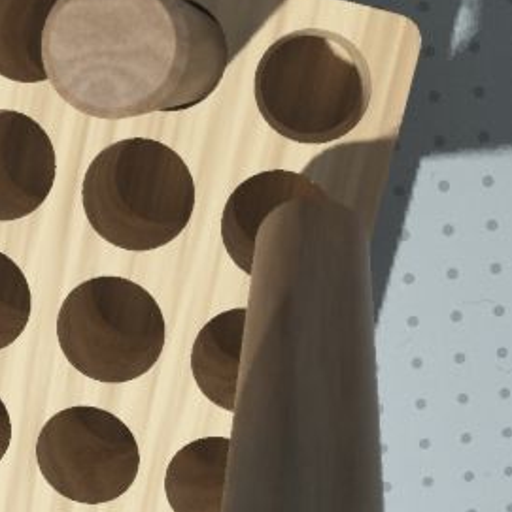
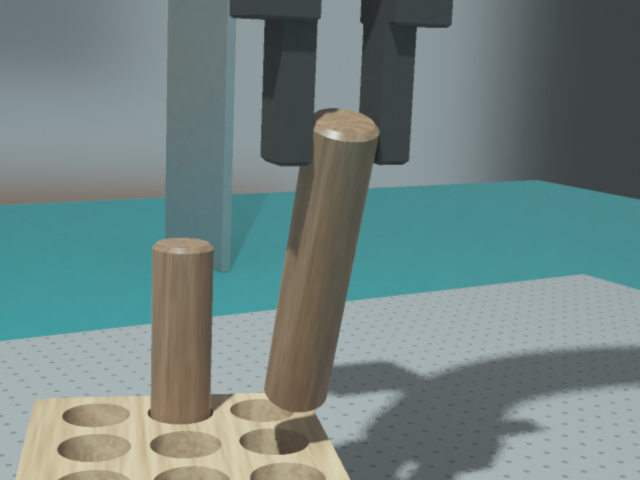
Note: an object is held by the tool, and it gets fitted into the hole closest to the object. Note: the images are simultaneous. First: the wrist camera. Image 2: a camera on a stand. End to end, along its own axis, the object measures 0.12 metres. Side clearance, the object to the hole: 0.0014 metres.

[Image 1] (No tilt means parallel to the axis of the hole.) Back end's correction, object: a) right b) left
a

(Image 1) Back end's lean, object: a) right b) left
b

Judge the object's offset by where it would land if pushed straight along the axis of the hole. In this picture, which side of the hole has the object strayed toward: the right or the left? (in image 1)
It has strayed toward the right.

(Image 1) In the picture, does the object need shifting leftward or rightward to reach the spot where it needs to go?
It needs shifting leftward.

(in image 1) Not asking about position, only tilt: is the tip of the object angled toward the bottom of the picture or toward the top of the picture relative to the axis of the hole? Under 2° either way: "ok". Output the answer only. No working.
up

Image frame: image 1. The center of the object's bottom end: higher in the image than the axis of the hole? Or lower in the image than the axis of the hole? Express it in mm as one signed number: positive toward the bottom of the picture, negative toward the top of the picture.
1
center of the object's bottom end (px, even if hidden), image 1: (312, 242)
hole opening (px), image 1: (278, 226)
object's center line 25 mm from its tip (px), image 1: (310, 302)
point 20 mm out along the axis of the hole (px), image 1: (276, 240)
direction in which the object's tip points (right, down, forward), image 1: [0.03, -0.59, 0.81]
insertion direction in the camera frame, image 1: [0.00, -0.28, 0.96]
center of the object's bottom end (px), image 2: (294, 395)
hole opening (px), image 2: (274, 441)
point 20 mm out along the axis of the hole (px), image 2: (275, 393)
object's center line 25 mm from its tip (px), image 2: (303, 344)
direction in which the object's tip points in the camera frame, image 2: [-0.15, 0.86, 0.49]
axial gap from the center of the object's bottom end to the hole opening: 19 mm
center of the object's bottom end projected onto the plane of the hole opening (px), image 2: (293, 439)
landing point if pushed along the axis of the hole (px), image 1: (311, 230)

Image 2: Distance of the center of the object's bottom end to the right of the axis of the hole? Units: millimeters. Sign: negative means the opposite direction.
8
